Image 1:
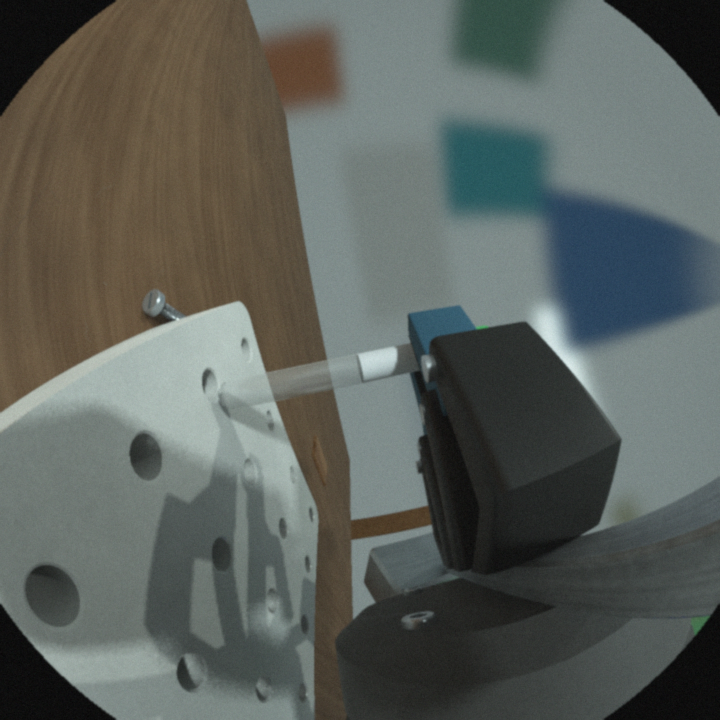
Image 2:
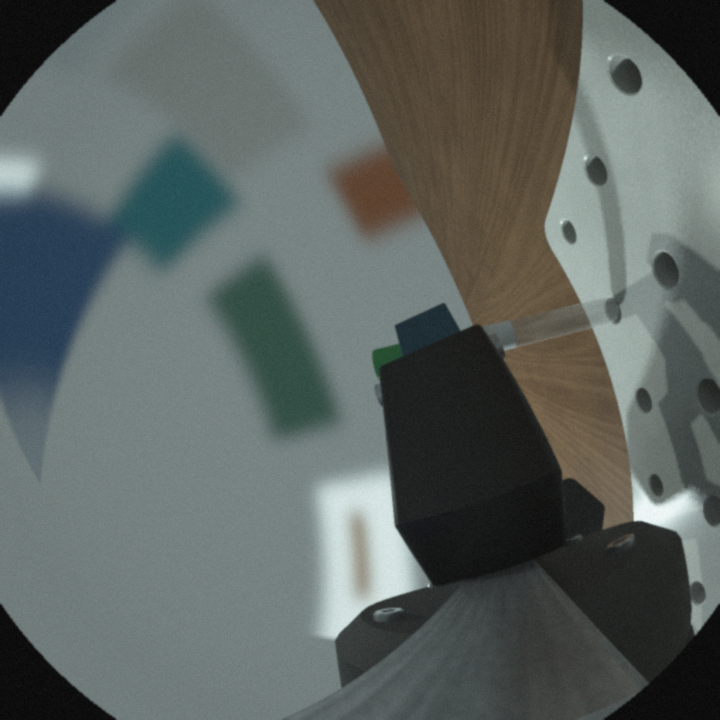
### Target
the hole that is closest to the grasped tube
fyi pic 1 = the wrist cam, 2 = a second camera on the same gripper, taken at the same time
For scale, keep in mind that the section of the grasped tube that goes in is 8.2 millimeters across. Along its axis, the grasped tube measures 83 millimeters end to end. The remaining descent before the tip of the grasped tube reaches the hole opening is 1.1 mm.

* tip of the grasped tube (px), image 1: (219, 397)
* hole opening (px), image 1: (211, 385)
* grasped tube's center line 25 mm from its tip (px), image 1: (302, 380)
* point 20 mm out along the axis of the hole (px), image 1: (275, 372)
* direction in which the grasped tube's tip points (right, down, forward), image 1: [-0.97, 0.20, -0.13]
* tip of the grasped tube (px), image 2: (615, 308)
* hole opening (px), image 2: (612, 310)
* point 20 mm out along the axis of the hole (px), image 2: (570, 329)
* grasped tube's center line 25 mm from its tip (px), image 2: (557, 322)
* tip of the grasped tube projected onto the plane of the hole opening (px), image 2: (617, 307)
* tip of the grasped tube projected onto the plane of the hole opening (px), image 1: (216, 397)

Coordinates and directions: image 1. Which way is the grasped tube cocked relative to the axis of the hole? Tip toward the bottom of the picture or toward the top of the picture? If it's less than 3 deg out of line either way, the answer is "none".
none

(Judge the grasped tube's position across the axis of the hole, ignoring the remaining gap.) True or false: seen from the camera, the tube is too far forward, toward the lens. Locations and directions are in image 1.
False

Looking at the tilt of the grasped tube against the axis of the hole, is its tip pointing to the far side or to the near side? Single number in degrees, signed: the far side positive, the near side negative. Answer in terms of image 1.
-7
